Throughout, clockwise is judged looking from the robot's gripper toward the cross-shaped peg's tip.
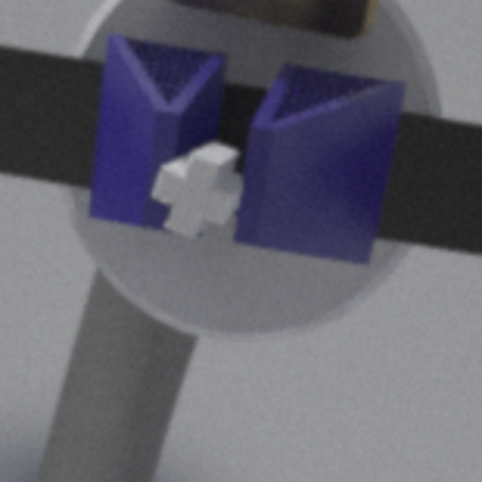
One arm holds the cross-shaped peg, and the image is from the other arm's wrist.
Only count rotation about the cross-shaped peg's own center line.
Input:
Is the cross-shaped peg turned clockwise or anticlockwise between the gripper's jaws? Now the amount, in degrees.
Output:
anticlockwise, 12 deg
